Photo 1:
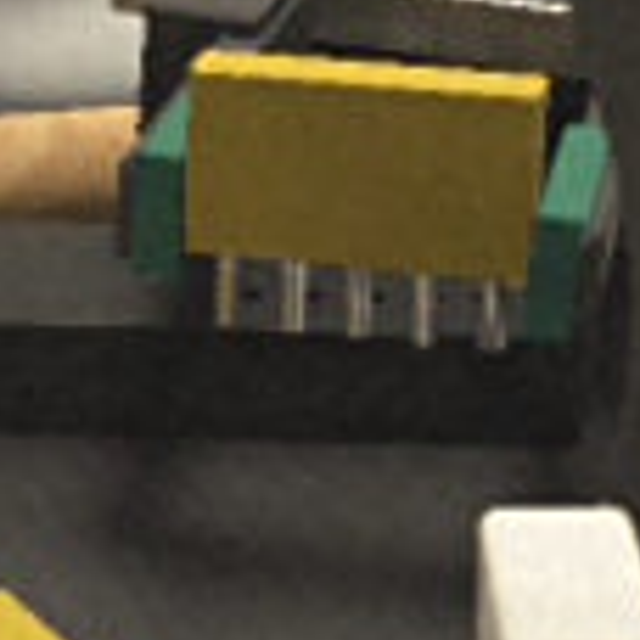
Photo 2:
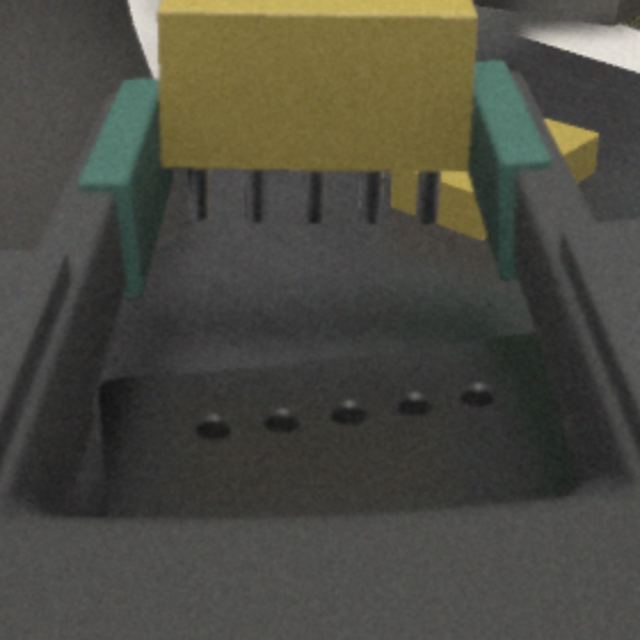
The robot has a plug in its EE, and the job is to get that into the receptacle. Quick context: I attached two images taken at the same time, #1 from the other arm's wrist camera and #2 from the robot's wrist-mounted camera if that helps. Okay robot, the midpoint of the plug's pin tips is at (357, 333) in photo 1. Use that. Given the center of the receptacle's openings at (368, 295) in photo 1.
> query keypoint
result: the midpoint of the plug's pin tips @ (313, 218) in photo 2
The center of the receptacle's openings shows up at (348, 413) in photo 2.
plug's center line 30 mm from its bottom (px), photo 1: (367, 92)
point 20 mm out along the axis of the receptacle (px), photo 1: (374, 155)
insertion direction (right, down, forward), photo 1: [-0.02, 0.92, 0.38]
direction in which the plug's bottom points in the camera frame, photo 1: [-0.02, 0.95, 0.32]
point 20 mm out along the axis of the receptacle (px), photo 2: (352, 268)
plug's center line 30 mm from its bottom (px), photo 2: (317, 18)
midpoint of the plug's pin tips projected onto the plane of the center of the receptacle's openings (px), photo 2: (312, 277)
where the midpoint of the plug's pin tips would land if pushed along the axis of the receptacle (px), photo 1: (354, 404)

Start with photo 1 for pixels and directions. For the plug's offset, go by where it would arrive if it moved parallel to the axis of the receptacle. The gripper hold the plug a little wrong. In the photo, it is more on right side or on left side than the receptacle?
Left side

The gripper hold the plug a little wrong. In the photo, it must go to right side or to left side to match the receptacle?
Right side

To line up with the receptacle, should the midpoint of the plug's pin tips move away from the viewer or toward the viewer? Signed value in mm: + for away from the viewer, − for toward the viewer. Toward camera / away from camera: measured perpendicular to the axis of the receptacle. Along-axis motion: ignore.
34.0

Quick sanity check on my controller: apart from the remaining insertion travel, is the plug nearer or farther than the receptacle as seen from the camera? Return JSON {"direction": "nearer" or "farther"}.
{"direction": "nearer"}

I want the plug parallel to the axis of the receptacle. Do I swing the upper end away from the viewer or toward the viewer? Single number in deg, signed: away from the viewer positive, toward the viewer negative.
-3

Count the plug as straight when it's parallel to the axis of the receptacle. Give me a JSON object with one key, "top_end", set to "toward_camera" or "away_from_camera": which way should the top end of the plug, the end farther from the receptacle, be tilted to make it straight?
{"top_end": "toward_camera"}

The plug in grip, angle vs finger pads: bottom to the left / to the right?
right

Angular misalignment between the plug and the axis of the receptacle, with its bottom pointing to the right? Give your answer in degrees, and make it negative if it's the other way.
0

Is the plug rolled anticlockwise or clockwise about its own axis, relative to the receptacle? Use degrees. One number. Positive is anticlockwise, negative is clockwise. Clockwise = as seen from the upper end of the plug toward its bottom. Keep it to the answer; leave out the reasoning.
-12

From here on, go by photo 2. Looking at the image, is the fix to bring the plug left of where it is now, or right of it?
The fix is to bring it right.

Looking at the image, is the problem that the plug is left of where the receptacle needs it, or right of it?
It's left of it.
